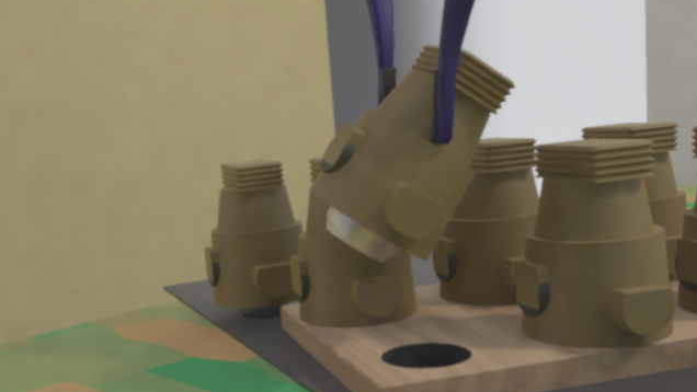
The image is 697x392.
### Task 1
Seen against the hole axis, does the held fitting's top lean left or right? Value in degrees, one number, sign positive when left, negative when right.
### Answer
-36
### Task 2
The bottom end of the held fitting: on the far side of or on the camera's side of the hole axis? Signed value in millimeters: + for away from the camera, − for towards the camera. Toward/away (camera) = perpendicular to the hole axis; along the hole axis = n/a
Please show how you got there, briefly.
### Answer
Lower end at (354, 244), hole at (425, 355)
Gap along the axis ≈ 30.9 mm
Pushed straight in, it lands at (362, 341)
Its miss has a component of 16.6 px away from the camera
Scale that way ≈ 0.93 px/mm
Offset = 16.6 / 0.93 = 17.8 mm
Final answer: 17.8
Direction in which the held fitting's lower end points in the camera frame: [-0.51, 0.84, 0.19]
